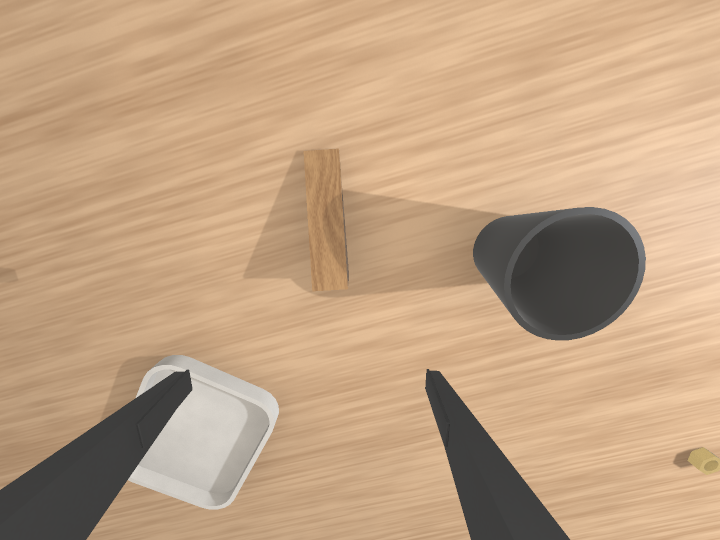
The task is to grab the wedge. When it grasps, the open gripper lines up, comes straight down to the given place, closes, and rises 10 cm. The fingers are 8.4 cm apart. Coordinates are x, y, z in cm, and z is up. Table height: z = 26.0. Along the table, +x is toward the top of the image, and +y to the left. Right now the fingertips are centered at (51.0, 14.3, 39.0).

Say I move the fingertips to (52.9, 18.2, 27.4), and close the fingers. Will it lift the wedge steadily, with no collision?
No
